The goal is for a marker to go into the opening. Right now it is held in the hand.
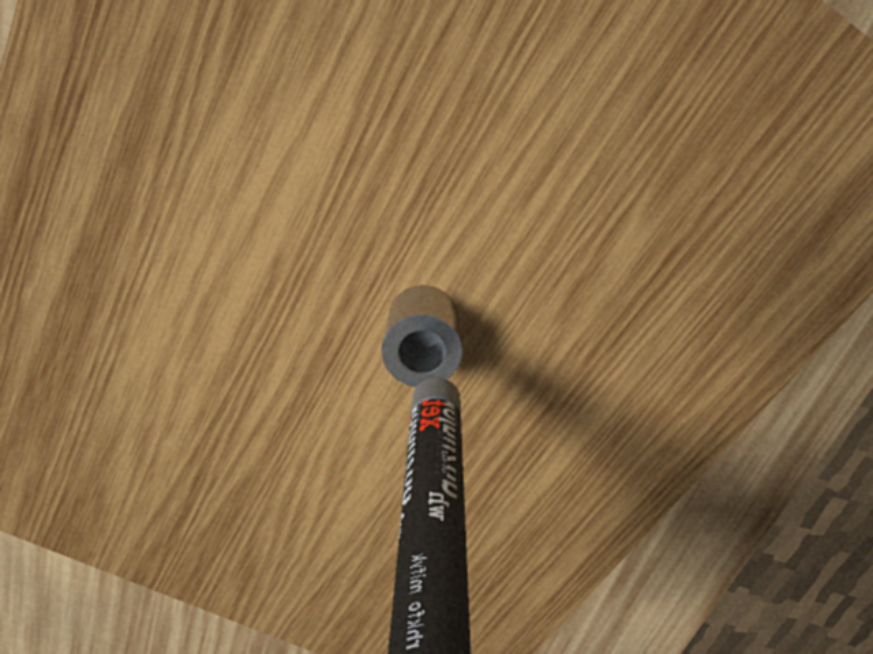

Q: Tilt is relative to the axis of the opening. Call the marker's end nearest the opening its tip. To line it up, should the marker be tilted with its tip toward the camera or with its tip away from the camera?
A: Tilt it 3.6° with its tip away from the camera.

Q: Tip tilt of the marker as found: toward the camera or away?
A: As found, the tip is tilted 3.6° toward the camera.

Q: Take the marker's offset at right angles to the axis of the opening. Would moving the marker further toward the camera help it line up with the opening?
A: Yes

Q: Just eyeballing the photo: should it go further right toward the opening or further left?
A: It should go further left.

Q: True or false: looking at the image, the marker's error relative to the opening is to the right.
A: True
